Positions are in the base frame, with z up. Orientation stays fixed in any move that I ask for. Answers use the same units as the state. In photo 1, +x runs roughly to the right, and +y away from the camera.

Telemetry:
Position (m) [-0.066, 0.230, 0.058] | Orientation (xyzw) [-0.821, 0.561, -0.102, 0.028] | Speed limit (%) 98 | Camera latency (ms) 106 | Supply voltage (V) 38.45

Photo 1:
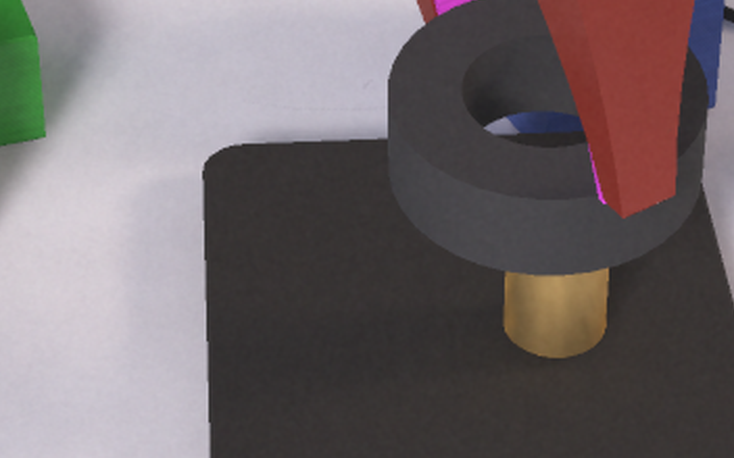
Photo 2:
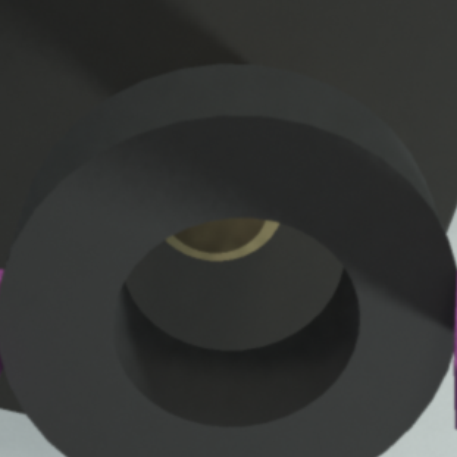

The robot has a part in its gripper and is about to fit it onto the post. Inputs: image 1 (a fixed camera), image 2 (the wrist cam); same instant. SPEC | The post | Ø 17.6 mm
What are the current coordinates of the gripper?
[-0.066, 0.230, 0.058]
